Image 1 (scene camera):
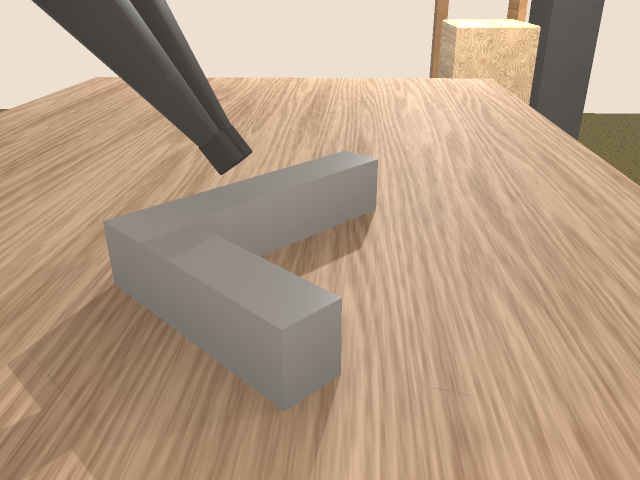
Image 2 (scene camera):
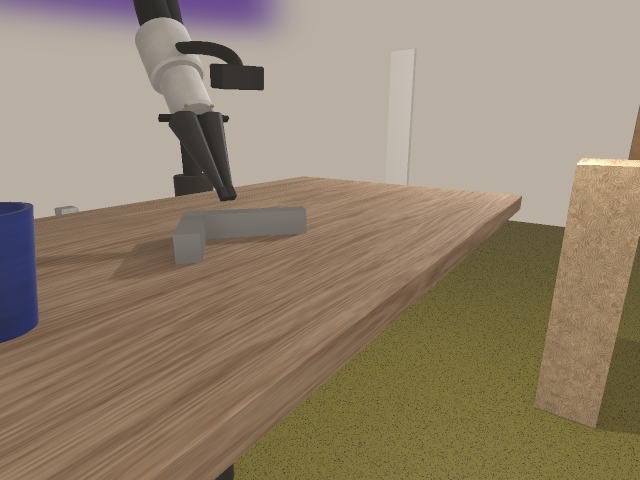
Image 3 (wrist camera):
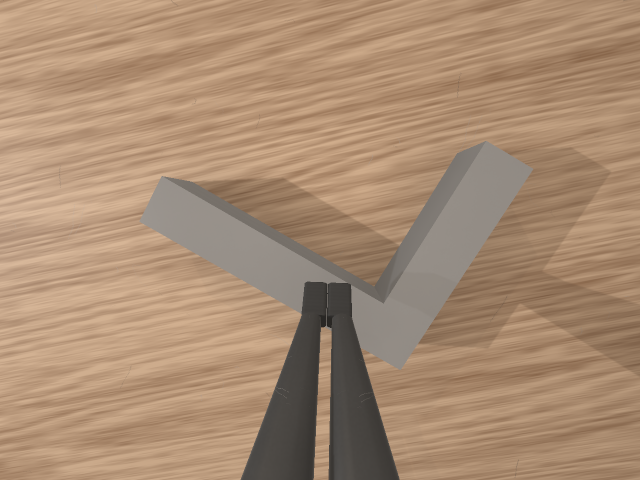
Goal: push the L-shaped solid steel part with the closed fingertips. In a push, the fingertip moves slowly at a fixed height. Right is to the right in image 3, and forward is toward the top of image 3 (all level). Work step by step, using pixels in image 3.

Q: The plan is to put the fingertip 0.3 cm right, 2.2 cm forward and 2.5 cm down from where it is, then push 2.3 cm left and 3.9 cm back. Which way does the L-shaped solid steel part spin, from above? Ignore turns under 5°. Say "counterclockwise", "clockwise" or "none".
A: Center of mass: [345, 256]
Path: [333, 231] to [289, 307]
Looking along the push, its line passes 1.2 cm right of the center of mass.
Pushing on the right turns it counterclockwise.
Answer: counterclockwise
